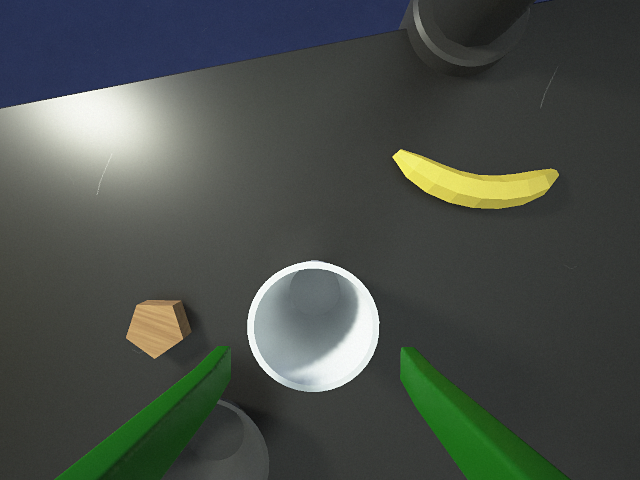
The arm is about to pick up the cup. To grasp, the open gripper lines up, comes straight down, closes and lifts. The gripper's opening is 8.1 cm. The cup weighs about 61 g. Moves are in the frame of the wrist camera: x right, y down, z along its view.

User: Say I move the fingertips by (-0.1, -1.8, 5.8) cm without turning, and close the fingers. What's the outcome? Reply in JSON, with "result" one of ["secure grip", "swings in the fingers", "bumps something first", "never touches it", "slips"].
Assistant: {"result": "secure grip"}
